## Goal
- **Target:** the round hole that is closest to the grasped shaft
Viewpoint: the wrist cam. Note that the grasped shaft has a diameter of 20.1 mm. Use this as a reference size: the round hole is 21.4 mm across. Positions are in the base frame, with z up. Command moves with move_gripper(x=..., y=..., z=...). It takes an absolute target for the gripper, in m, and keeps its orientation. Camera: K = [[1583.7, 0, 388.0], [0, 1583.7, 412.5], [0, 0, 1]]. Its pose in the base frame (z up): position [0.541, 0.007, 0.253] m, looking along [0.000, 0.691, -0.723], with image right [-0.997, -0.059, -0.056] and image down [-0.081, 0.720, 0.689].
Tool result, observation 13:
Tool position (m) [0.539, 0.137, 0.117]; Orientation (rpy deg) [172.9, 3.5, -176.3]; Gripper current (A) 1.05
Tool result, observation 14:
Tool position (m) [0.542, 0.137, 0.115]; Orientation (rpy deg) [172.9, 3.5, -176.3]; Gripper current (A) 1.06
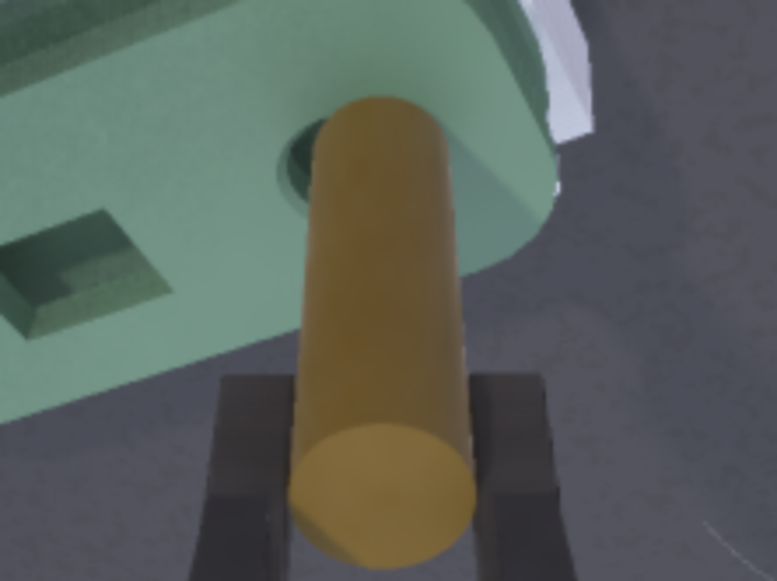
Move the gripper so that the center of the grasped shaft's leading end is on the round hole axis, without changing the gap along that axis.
move_gripper(x=0.545, y=0.143, z=0.114)

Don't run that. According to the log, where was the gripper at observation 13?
[0.539, 0.137, 0.117]

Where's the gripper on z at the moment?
0.115 m
